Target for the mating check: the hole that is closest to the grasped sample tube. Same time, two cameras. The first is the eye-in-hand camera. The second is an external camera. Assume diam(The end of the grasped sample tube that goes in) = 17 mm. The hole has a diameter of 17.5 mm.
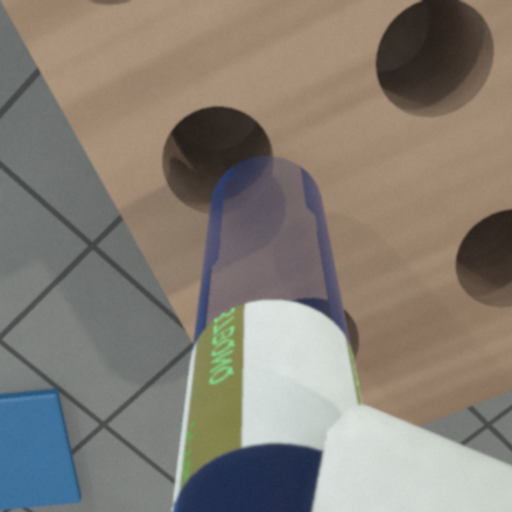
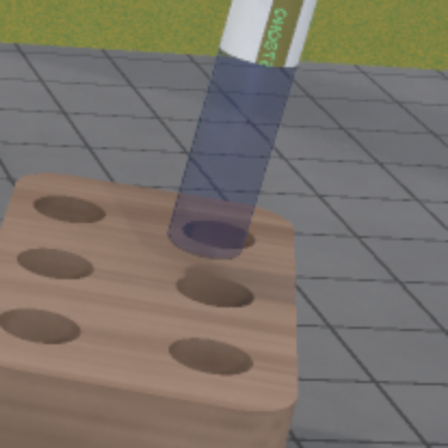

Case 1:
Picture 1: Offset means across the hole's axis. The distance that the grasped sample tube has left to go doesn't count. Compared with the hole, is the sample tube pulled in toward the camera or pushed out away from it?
Pushed out
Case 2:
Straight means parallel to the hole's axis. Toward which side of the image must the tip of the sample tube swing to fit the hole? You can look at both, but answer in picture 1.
Left
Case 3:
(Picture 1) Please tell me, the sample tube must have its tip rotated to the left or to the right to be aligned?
To the left.
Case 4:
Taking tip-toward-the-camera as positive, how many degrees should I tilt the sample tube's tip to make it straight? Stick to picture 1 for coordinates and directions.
-3 degrees
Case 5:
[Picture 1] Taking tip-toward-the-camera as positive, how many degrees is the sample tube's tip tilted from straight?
3 degrees
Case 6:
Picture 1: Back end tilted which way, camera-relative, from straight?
Away from the camera.
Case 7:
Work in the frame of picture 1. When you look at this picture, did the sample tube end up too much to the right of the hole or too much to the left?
right
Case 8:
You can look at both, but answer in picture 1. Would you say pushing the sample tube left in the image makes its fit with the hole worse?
No
